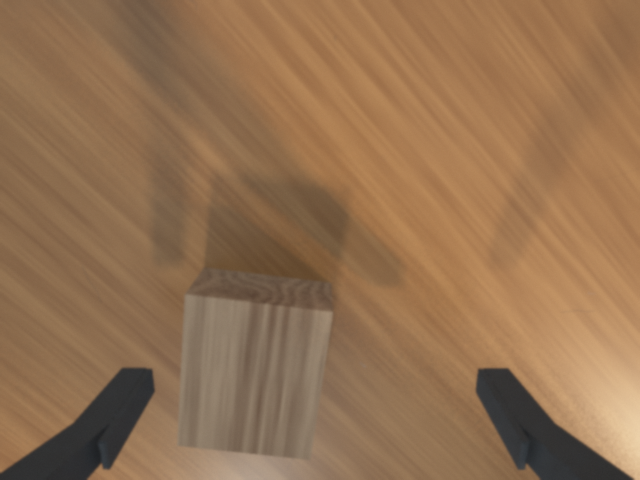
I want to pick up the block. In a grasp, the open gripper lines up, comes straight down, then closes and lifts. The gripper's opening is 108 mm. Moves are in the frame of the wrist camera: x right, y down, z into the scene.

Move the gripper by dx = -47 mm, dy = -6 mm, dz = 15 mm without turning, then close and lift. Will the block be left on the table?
No.
